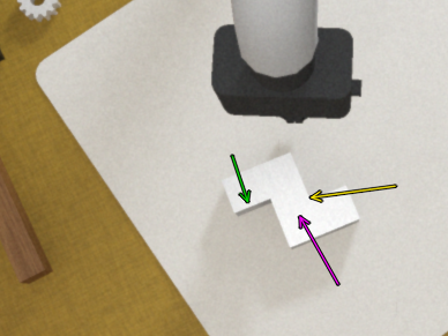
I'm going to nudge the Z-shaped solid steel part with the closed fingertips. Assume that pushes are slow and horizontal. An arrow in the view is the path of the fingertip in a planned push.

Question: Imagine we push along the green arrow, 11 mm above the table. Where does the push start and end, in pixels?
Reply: From (232, 155) to (247, 201)

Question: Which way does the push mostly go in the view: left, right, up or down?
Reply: down

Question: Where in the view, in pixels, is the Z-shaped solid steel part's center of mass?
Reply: (291, 201)

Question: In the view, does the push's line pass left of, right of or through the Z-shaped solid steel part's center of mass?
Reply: Left of it

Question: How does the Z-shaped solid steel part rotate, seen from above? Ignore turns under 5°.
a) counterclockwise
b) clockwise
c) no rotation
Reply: a
